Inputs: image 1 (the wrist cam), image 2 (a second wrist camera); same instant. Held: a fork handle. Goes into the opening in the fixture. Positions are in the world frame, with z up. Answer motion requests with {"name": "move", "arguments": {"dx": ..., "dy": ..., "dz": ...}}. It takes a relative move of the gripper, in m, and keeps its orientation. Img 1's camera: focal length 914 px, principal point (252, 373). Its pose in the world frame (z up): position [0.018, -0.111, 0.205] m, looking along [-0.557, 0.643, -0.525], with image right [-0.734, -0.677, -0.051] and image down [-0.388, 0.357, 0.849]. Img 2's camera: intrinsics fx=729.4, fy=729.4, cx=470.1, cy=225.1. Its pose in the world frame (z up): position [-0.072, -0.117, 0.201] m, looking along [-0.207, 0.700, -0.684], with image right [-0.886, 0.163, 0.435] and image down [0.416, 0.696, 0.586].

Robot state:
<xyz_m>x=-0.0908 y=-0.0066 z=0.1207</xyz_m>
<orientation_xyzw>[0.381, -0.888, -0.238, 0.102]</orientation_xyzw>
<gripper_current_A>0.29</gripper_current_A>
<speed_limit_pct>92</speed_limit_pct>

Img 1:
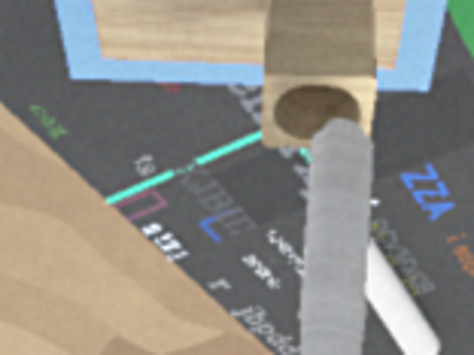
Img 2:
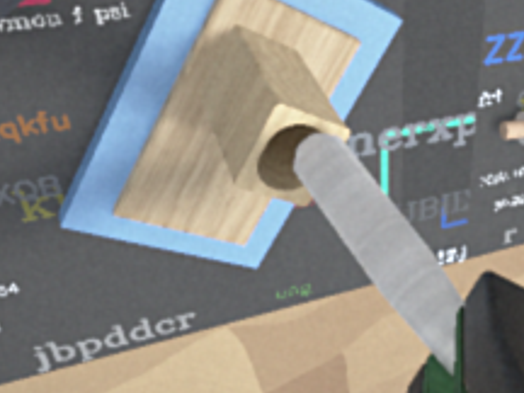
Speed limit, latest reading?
92%
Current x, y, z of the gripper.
x=-0.0908 y=-0.0066 z=0.1207
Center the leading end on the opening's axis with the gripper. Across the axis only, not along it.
{"name": "move", "arguments": {"dx": 0.0048, "dy": 0.0031, "dz": 0.0000}}
